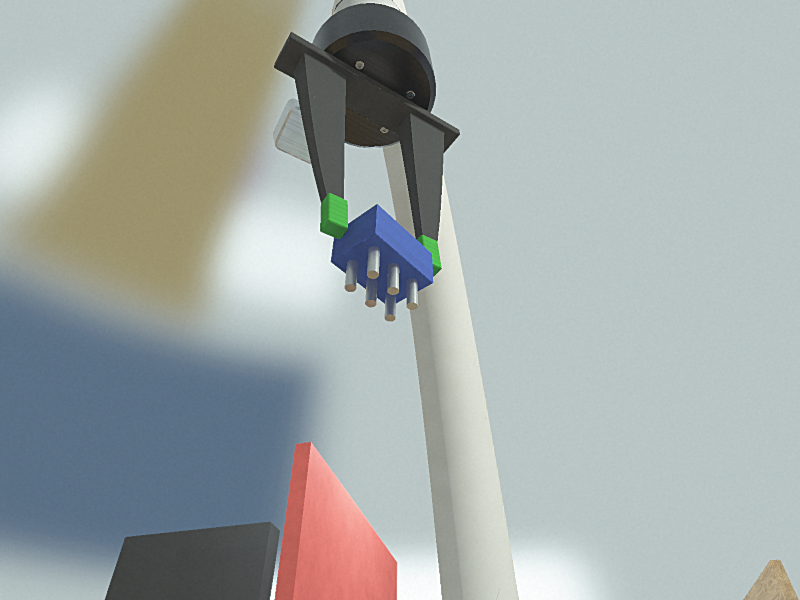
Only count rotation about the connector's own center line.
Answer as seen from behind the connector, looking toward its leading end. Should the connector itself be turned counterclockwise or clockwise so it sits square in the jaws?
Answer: clockwise

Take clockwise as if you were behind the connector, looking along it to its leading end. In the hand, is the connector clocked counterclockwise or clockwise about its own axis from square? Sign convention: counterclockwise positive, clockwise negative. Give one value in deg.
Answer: +16

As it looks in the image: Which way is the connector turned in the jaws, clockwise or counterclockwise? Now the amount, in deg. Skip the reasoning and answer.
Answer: clockwise, 16°

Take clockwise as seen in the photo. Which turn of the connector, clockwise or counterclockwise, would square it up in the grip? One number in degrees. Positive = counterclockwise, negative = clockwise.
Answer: +16
